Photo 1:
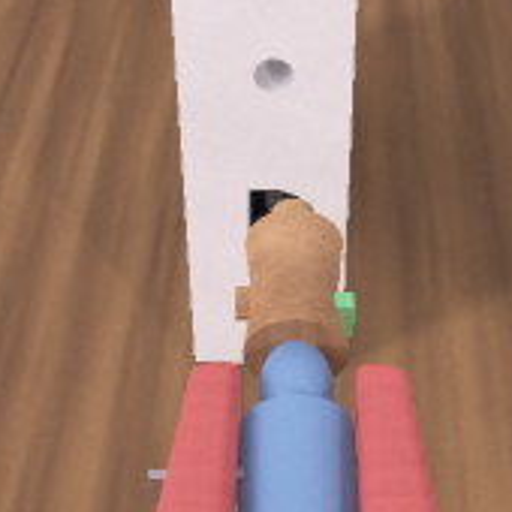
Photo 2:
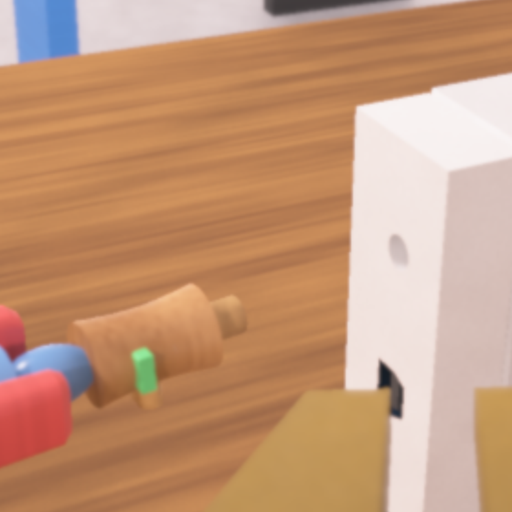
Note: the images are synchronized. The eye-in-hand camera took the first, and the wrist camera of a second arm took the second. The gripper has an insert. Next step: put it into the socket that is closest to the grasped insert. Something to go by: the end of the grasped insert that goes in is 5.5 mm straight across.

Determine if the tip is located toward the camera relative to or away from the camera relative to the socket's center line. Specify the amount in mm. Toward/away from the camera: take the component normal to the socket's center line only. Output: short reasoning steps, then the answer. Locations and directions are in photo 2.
Photo 2: tip at (238, 313), socket at (398, 252)
Photo 1: tip at (293, 213), socket at (273, 75)
Let g be the gap along the axis, d the offset away from photo 2's camera, and s the offset downward in photo 2
s ≈ 2.8 mm
In photo 2 it looks 23.4 mm out along the axis: 0.87 g + 0.49 d = 23.4
In photo 1 it looks 3.2 mm across the axis (right is positive): -0.81 d + 0.58 s = 3.2
Solving: g = 28.0 mm, d = -1.9 mm
Answer: 1.9 mm toward
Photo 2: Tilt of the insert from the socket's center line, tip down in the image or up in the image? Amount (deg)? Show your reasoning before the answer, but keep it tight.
Tip at (238, 313)
20 mm back along its center line: (101, 359)
If it were straight, that would be at (99, 349)
The difference has a component of 10.2 px down in the image
At about 7.66 px/mm, that's 10.2 / 7.66 = 1.3 mm
Its back end leans asin(1.3 / 20) = 4° that way, so its tip points up in the image
Answer: 4° up
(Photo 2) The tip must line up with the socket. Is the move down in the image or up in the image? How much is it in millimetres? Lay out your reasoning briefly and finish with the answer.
Tip at (238, 313), socket at (398, 252)
Gap along the axis ≈ 27.9 mm
Pushed straight in, it lands at (409, 269)
Its miss has a component of 19.1 px down in the image
Scale that way ≈ 6.74 px/mm
Offset = 19.1 / 6.74 = 2.8 mm
Answer: 2.8 mm up
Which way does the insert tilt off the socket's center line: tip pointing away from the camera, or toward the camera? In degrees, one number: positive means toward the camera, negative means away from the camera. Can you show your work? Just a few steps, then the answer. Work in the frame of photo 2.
Tip at (238, 313)
20 mm back along its center line: (101, 359)
If it were straight, that would be at (99, 349)
The difference has a component of 0.6 px away from the camera
At about 2.27 px/mm, that's 0.6 / 2.27 = 0.3 mm
Its back end leans asin(0.3 / 20) = 1° that way, so its tip points toward the camera
Answer: 1
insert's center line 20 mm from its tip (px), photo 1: (295, 339)
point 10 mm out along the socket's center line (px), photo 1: (271, 118)
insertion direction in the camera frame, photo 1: [0.03, -0.63, 0.77]
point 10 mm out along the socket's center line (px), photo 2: (340, 267)
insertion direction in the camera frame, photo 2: [0.83, -0.22, 0.51]
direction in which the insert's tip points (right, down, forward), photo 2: [0.82, -0.28, 0.49]
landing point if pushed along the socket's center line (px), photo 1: (295, 83)
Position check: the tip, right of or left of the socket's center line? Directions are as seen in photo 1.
right
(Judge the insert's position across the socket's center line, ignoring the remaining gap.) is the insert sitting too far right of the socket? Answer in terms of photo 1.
yes
